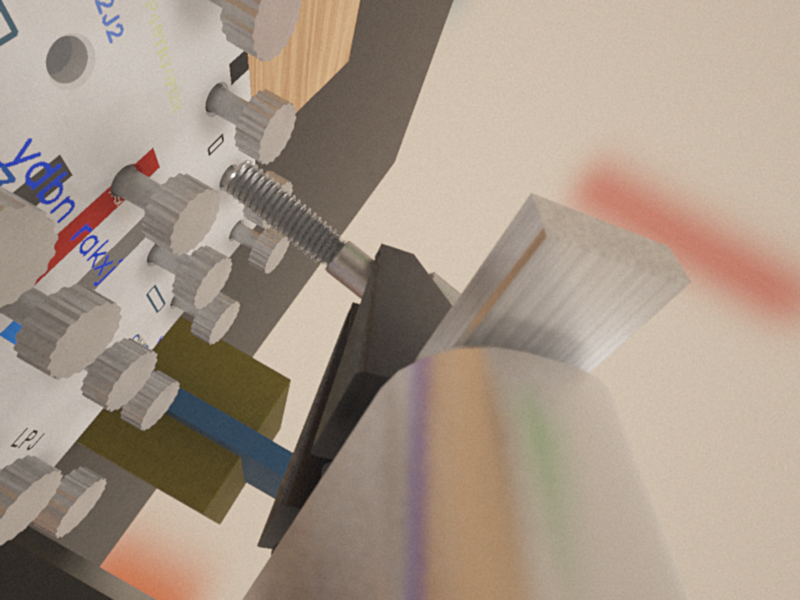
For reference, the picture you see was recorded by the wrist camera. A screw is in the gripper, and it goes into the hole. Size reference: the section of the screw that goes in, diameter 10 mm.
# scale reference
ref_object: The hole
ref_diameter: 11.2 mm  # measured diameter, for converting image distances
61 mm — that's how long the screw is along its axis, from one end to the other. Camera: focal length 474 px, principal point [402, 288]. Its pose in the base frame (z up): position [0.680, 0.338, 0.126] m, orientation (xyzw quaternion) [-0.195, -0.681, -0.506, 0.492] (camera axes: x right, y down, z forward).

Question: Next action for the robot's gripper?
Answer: Swing the screw's rear end 9° toward the top of the picture and 7° toward the viewer, pivoting on its tip. Shift the screw 3.7 mm toward the top of the picture and 3.2 mm toward the viewer. Then push it straight in.
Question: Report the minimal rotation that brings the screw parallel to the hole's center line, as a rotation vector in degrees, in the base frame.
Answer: [11, -4, 0]
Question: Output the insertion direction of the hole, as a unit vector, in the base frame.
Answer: [0.00, 0.00, -1.00]
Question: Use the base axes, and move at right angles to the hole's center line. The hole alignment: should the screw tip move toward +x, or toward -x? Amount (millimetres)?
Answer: 1.5 mm -x
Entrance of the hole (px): [71, 62]
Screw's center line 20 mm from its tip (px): [304, 229]
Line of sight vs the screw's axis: 74°
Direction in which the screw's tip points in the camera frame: [-0.77, -0.62, -0.13]
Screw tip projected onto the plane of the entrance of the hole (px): [74, 82]
